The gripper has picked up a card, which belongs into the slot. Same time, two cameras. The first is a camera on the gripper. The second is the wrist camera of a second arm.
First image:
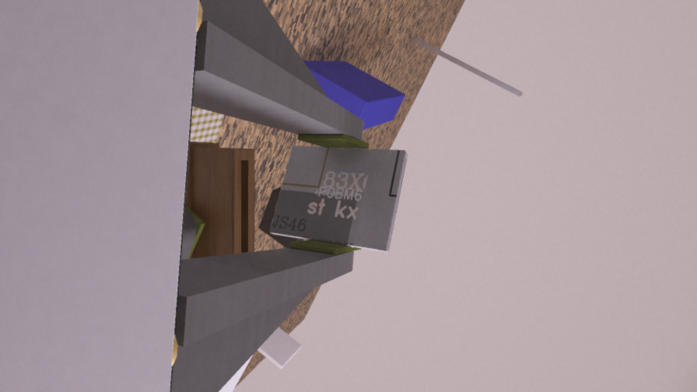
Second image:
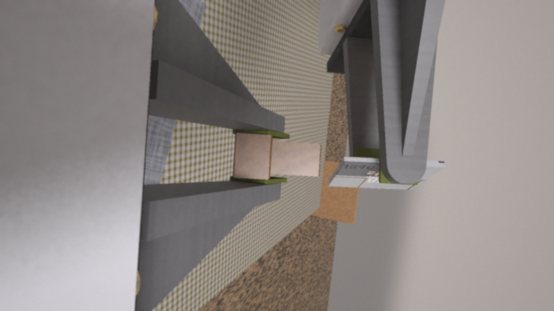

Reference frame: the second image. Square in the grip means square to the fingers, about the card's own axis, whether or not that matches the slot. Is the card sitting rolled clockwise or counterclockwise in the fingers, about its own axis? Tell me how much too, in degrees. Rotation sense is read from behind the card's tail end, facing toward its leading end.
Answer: Clockwise, 16°
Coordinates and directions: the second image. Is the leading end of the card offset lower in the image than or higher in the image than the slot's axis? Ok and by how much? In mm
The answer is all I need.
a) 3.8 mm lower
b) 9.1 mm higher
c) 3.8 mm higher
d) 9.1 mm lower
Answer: a
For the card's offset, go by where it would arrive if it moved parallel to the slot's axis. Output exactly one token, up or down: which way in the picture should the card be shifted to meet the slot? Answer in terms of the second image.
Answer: up
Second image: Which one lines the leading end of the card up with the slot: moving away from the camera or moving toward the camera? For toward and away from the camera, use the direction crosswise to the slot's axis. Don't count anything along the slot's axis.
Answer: Toward
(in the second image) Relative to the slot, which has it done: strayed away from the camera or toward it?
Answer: away
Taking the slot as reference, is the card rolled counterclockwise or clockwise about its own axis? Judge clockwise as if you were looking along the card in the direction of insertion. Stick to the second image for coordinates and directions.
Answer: Clockwise
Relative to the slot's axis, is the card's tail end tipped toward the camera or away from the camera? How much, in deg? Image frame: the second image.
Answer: Toward, 1°
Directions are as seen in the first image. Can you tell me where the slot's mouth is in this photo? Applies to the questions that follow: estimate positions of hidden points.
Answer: (244,207)
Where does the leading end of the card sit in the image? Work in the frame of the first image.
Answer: (282,189)
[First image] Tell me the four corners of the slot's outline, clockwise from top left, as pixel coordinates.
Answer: (241,160), (248,160), (248,251), (241,253)
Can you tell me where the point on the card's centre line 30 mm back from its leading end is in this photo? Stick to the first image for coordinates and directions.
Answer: (389,199)
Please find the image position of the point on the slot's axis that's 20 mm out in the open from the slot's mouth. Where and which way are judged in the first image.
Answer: (309,213)
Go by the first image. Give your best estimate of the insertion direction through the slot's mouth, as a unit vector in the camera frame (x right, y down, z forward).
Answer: [-0.90, -0.07, 0.44]
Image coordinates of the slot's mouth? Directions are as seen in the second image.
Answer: (311,159)
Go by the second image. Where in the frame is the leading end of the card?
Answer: (335,172)
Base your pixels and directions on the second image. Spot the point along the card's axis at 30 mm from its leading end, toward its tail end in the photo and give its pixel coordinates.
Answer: (421,176)
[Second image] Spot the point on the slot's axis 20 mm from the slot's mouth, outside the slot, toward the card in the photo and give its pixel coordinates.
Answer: (371,163)
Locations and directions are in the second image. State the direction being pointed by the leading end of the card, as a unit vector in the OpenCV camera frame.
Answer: [-1.00, -0.05, -0.05]
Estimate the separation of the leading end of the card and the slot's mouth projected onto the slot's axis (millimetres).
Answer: 9.4 mm
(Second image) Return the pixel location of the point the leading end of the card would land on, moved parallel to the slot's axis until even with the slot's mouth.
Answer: (307,171)
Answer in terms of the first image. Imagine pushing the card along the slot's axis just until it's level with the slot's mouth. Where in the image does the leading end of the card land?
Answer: (254,186)
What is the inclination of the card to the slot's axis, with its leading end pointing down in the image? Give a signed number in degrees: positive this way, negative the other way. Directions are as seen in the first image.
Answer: -1
